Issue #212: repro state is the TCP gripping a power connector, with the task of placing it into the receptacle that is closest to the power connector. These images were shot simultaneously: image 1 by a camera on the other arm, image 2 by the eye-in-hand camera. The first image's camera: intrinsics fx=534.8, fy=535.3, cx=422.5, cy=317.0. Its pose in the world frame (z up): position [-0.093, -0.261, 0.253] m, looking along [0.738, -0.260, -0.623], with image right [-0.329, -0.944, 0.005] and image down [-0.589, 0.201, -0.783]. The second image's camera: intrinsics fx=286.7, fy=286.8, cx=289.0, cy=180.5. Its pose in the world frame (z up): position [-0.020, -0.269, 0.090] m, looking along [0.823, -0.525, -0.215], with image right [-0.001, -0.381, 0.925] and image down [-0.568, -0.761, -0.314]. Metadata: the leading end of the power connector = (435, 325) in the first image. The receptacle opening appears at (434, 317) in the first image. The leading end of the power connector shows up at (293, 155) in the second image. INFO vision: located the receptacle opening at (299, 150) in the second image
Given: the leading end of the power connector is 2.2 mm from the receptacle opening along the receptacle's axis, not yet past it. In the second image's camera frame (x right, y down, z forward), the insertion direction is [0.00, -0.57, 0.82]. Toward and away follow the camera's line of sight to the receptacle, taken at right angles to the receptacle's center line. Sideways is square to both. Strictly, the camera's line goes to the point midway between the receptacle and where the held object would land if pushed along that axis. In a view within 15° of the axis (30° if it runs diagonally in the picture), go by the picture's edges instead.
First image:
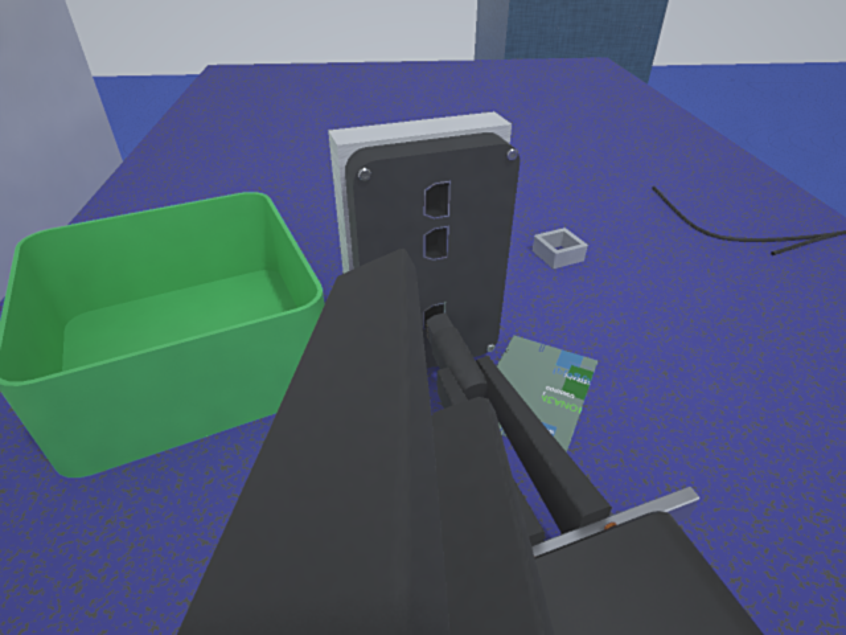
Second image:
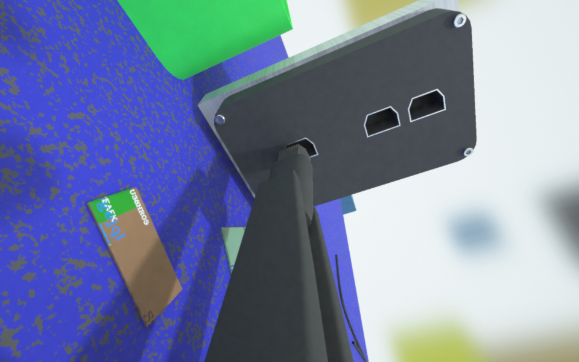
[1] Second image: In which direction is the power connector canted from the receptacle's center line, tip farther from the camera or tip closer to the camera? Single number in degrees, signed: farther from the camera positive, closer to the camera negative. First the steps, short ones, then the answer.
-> If it were straight, the power connector would be seen about 29° from end-on
It's seen about 32° from end-on
Its tail end leans 32 - 29 = 3° farther from the camera, so its tip points closer to the camera
Answer: -3
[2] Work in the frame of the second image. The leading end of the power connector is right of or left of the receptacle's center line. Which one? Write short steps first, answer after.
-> Tip at (293, 155), receptacle at (299, 150)
Gap along the axis ≈ 2.2 mm
Pushed straight in, it lands at (293, 153)
Its miss has a component of 6.7 px left
Scale that way ≈ 1.71 px/mm
Offset = 6.7 / 1.71 = 3.9 mm
Answer: left
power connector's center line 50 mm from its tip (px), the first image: (471, 390)
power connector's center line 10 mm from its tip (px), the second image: (292, 164)
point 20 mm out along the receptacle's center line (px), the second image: (300, 169)
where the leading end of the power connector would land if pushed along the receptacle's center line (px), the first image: (434, 323)
